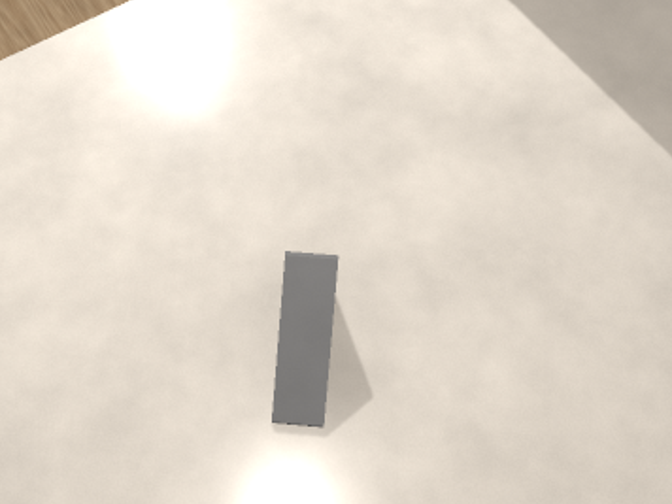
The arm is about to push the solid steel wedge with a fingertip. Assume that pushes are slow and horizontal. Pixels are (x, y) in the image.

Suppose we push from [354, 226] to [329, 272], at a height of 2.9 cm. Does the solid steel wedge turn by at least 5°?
No.
